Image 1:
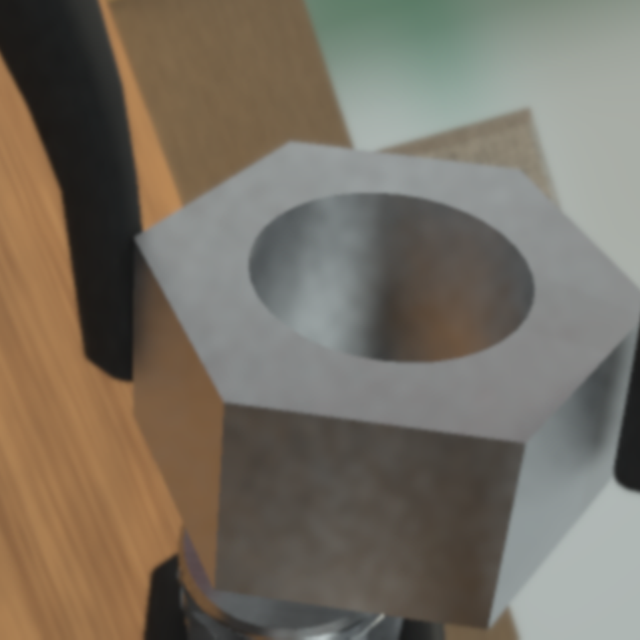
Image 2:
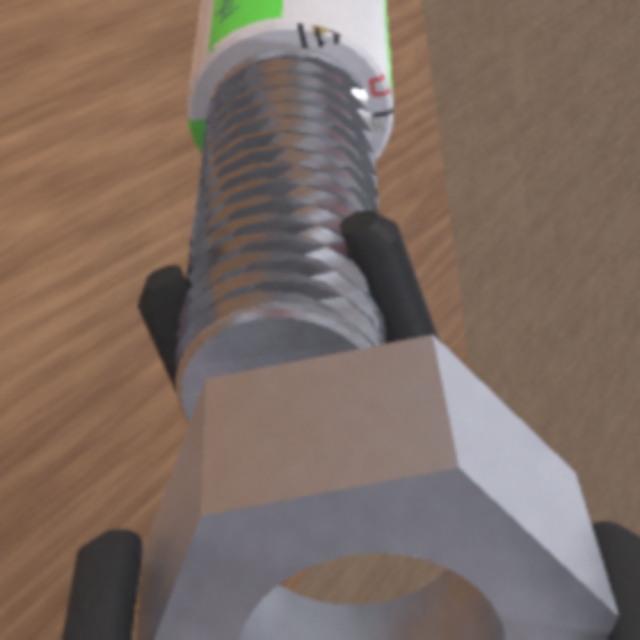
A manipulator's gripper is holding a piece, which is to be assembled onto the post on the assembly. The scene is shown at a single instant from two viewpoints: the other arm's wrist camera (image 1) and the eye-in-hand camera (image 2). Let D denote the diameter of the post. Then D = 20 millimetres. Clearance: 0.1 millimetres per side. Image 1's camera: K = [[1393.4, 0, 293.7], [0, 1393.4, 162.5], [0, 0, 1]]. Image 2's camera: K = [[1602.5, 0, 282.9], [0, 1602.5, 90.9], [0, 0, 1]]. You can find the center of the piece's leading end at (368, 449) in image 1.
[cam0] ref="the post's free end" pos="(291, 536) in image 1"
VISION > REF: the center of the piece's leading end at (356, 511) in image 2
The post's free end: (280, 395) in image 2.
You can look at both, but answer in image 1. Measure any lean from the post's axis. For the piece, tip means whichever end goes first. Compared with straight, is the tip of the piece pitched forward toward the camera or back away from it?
The tip is pitched forward toward the camera.
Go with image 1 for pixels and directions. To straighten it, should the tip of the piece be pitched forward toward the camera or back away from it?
The tip should be pitched back away from the camera.
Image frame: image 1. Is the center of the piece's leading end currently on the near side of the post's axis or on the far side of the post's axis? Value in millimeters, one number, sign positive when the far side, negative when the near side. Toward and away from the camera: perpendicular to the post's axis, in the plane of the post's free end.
-2.6
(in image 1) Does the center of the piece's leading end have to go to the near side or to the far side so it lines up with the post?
far side
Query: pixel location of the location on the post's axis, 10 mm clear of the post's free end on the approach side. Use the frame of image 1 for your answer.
(289, 456)
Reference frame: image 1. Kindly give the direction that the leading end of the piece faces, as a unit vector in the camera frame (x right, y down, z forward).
[-0.07, 0.85, 0.52]
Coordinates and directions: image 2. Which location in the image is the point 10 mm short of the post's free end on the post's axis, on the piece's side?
(277, 473)
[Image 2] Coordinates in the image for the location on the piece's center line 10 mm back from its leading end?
(365, 594)
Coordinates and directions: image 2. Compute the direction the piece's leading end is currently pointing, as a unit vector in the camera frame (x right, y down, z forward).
[-0.03, -0.41, 0.91]
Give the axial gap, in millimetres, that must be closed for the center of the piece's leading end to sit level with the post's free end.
13.8 mm
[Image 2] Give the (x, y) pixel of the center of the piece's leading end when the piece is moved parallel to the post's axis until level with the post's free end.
(353, 400)
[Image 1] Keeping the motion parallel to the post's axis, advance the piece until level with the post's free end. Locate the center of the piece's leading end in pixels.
(365, 562)
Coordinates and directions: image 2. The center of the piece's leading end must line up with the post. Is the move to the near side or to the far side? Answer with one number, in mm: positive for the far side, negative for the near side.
-0.5
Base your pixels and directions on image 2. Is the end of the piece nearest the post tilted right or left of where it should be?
left
